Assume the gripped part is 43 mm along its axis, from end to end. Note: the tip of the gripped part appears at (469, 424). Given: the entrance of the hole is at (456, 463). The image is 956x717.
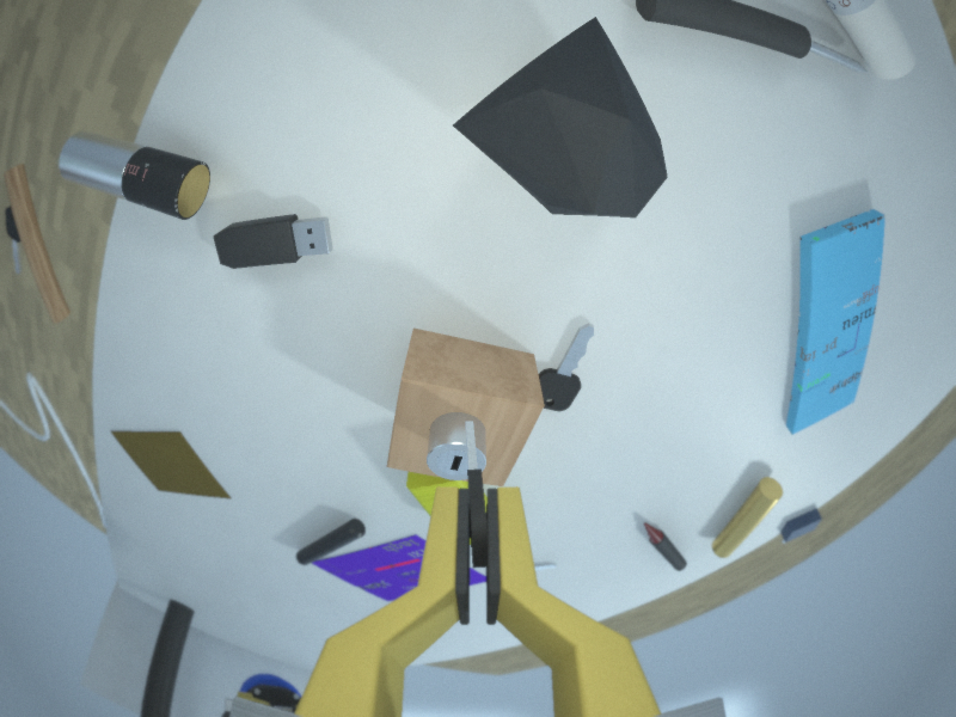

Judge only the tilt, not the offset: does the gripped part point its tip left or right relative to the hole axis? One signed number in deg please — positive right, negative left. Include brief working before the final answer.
Tip at (469, 424)
30 mm back along its center line: (475, 506)
If it were straight, that would be at (467, 512)
The difference has a component of 7.7 px right
At about 4.27 px/mm, that's 7.7 / 4.27 = 1.8 mm
Its rear end leans asin(1.8 / 30) = 3° that way, so its tip points left
Answer: -3

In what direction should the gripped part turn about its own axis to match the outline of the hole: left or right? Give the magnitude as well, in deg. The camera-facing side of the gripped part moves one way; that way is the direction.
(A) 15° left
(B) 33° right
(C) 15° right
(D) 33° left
C

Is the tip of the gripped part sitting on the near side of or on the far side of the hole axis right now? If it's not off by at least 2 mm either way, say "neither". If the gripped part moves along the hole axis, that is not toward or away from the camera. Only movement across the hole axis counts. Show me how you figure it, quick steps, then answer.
Tip at (469, 424), hole at (456, 463)
Gap along the axis ≈ 1.5 mm
Pushed straight in, it lands at (469, 420)
Its miss has a component of 43.1 px to the near side
Scale that way ≈ 2.15 px/mm
Offset = 43.1 / 2.15 = 20.0 mm
Answer: Near side

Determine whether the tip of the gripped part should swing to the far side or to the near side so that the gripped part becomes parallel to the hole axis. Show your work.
Tip at (469, 424)
30 mm back along its center line: (475, 506)
If it were straight, that would be at (467, 512)
The difference has a component of 6.3 px to the near side
At about 2.23 px/mm, that's 6.3 / 2.23 = 2.8 mm
Its rear end leans asin(2.8 / 30) = 5° that way, so its tip points to the far side
Answer: Near side
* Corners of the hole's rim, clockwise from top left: (455, 455), (462, 456), (457, 470), (450, 469)
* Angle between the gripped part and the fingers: 7°
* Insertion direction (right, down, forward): [0.00, -0.59, 0.81]
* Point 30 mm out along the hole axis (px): (453, 544)
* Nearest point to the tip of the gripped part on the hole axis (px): (456, 466)
